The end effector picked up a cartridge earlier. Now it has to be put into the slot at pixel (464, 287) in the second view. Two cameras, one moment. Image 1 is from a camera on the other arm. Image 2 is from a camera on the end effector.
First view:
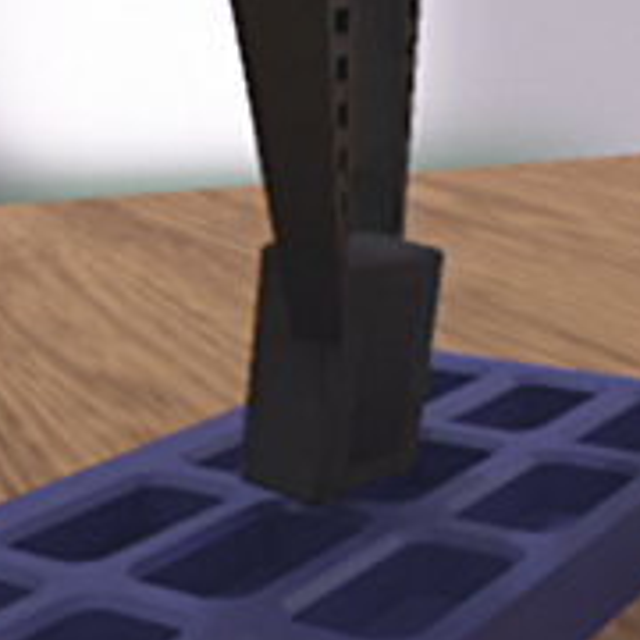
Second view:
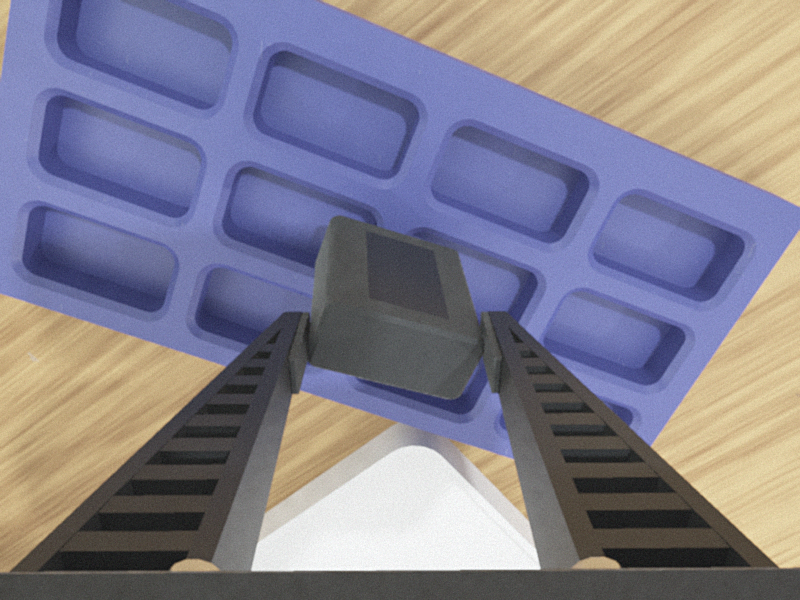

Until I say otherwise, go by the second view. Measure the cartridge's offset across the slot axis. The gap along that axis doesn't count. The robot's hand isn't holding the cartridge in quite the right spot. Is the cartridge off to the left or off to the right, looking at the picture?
It's off to the left.

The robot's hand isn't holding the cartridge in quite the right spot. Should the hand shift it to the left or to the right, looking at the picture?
It should shift it to the right.

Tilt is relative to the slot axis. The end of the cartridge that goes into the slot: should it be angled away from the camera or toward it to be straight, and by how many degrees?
Away from the camera, 9°

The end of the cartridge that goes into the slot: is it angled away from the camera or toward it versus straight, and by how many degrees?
Toward the camera, 9°

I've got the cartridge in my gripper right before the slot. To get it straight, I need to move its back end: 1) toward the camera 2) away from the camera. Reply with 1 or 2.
1

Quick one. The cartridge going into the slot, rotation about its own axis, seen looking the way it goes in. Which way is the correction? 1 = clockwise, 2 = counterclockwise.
1

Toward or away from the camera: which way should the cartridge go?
Away from the camera

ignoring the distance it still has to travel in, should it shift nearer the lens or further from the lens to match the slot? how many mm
further from the lens, 12 mm

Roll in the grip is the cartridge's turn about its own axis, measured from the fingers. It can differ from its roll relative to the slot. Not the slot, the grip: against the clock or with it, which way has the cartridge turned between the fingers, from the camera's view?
with

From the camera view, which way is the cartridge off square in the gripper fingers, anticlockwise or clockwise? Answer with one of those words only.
clockwise

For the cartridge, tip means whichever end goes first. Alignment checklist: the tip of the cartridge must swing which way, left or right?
right

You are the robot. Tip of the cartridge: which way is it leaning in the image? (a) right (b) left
b

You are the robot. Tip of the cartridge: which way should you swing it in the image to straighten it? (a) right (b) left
a
